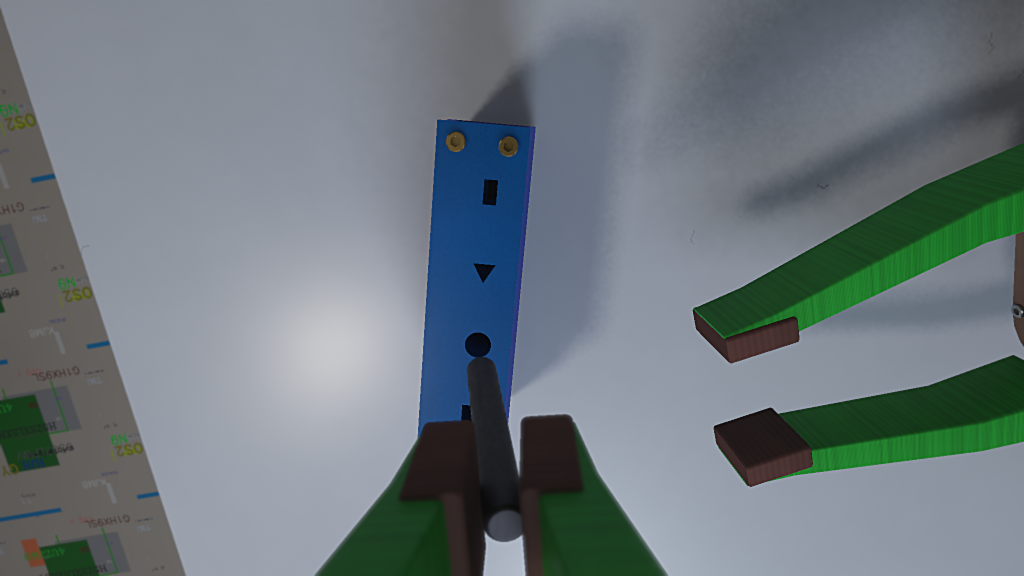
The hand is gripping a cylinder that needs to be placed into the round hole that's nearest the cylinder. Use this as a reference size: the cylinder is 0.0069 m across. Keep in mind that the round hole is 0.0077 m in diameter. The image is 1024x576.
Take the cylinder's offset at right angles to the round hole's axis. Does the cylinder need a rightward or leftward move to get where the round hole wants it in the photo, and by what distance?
Leftward, 2 mm
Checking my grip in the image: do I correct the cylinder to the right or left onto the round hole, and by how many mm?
Left, 2 mm
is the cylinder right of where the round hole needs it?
yes
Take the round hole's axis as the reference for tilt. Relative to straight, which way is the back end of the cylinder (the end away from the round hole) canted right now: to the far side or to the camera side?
Far side
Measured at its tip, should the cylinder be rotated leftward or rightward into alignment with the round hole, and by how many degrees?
Rightward, 8.9°
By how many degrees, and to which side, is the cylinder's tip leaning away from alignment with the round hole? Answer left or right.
8.9 degrees, left
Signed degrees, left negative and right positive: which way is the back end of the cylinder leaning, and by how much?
+8.9°
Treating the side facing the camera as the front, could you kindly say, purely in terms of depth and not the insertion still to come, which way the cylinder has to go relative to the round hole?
Toward the back
